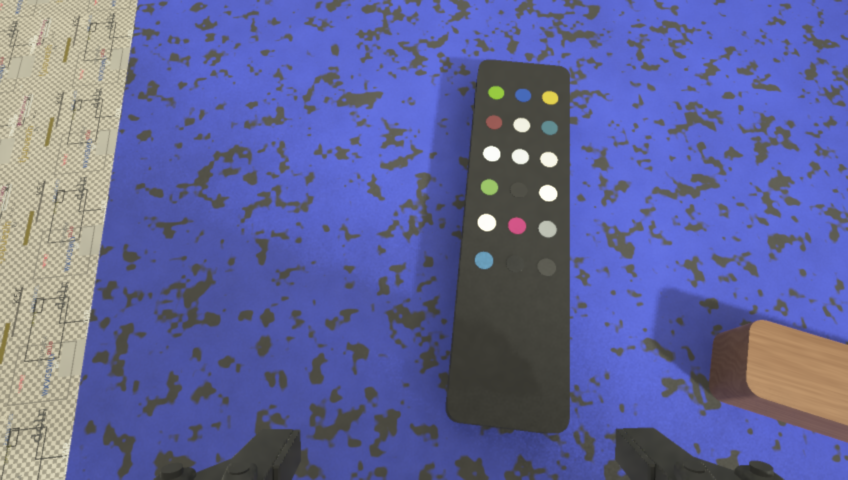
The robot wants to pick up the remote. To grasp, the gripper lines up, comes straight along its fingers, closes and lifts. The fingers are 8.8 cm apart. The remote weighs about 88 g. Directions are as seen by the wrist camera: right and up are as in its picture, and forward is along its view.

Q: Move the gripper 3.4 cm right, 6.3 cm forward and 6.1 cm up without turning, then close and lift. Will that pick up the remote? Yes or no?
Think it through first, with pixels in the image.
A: Open fingertips: (423, 231) and (636, 231)
Their height above the table: 0.9 cm
Way in: clear.
The fingers overlap it by 1.1 cm from their tips.
Width at the pads: 4.2 cm
Once gripped, the pads press on it about 5° from head-on.
Weight: about 88 g
Center of mass: (513, 225)
The pads can hold that.
Answer: Yes

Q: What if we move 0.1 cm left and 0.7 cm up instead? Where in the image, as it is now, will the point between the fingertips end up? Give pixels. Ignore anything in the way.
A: (454, 419)
